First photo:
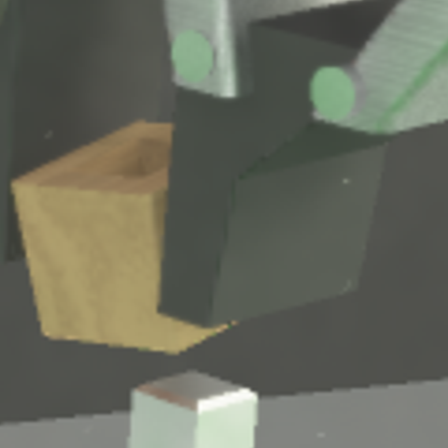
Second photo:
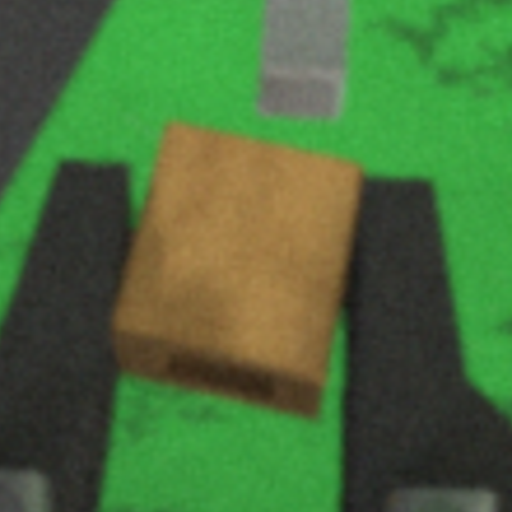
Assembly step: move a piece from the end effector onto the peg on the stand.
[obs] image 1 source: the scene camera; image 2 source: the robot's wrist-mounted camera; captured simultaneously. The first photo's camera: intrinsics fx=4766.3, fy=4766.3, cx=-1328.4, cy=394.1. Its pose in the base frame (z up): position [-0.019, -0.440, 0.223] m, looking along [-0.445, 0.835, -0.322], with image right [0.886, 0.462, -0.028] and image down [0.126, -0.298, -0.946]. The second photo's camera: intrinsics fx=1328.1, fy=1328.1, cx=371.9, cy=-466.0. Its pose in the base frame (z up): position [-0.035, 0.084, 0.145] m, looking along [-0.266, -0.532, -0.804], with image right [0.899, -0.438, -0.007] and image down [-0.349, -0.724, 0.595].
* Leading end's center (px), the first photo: (171,313)
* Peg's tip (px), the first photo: (195,386)
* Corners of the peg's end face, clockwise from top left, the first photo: (144,383), (193,370), (246,388), (198,401)
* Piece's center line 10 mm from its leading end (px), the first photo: (150,210)
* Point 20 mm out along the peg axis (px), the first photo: (212,175)
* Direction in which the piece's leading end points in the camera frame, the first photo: [0.27, 0.93, 0.27]
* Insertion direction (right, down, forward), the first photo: [0.03, 0.95, 0.32]
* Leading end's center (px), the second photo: (264,174)
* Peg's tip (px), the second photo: (300,98)
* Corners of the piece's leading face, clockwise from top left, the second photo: (166,117), (367,163), (353,225), (173,184)
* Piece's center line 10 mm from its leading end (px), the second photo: (234,303)
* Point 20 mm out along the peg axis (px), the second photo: (287,342)
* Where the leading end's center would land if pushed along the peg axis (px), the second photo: (269,102)
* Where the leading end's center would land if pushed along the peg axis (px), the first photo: (165,380)
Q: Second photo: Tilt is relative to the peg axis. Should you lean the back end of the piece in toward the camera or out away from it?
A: toward
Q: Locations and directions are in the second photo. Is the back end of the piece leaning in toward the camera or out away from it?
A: away
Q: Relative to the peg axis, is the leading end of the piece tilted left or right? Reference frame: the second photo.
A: Right
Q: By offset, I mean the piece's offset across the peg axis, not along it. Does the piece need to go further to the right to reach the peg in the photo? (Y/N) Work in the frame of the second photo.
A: Y
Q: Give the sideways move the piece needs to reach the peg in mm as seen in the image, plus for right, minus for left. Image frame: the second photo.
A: +3 mm
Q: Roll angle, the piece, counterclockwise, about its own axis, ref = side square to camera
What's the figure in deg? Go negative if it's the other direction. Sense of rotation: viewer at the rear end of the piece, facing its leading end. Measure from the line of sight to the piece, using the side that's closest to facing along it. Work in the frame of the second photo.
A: 3
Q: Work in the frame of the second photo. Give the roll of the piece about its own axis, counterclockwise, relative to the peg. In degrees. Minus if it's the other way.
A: 0
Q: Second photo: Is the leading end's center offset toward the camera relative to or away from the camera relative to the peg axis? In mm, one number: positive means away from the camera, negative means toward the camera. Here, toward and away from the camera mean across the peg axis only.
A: 1
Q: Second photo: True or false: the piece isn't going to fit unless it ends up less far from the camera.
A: True
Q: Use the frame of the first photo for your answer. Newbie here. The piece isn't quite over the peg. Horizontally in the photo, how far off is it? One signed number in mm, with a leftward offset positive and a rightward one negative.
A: +3 mm
